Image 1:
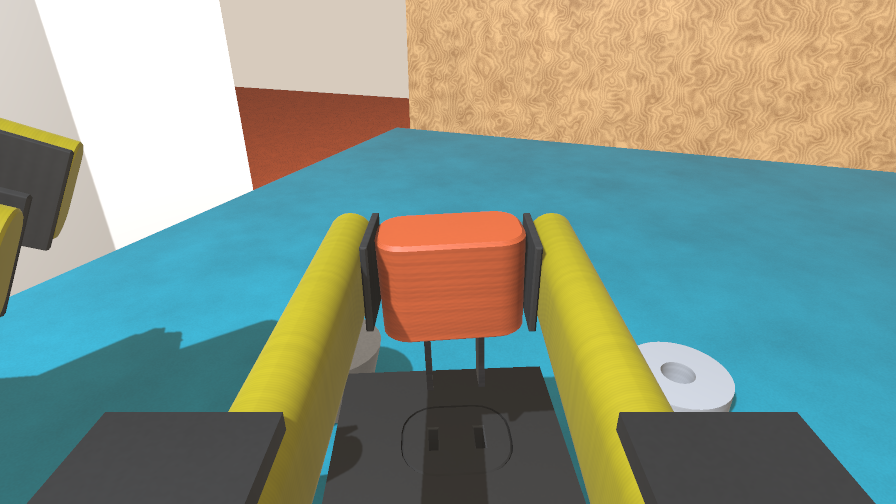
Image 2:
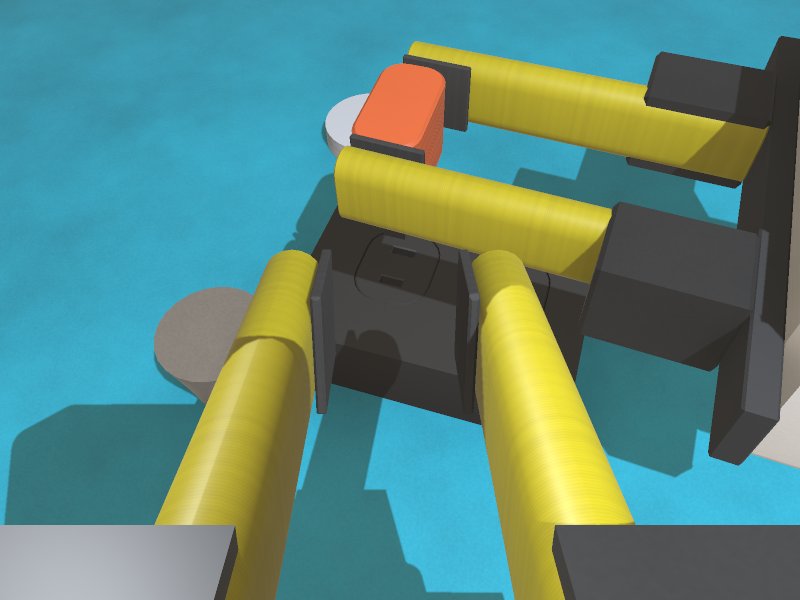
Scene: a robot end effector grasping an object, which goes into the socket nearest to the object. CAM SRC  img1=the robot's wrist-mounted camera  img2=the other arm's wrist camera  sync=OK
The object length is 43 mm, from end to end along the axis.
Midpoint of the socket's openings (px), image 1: [456, 437]
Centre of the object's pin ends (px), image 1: [455, 381]
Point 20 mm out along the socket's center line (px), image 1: [456, 380]
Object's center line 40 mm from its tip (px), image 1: [450, 238]
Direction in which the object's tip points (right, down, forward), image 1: [0.03, 0.89, 0.45]
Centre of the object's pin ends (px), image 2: [402, 220]
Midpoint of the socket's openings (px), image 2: [397, 265]
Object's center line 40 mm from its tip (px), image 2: [400, 111]
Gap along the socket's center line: 21.9 mm
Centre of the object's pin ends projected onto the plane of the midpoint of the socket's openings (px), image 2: [403, 268]
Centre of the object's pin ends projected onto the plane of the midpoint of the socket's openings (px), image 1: [454, 444]
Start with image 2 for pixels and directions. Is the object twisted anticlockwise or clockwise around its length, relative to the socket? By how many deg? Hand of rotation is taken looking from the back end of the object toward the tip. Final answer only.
0°
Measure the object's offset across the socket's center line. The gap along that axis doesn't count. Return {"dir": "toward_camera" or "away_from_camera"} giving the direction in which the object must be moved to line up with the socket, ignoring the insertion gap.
{"dir": "away_from_camera"}
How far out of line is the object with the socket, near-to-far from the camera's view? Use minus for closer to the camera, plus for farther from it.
-1.3 mm
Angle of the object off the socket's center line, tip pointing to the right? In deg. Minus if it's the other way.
-1
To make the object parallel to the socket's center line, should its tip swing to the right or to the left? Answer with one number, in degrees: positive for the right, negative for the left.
1
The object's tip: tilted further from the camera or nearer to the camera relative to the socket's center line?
Further
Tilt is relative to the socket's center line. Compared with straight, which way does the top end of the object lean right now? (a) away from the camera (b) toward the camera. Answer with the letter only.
b
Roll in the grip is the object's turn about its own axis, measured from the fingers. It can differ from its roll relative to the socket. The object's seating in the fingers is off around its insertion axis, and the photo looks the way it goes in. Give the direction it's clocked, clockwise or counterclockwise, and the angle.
counterclockwise, 4°
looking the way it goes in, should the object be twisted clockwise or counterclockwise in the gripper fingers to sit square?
clockwise
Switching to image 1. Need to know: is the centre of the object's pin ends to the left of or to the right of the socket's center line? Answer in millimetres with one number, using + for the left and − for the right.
0.4
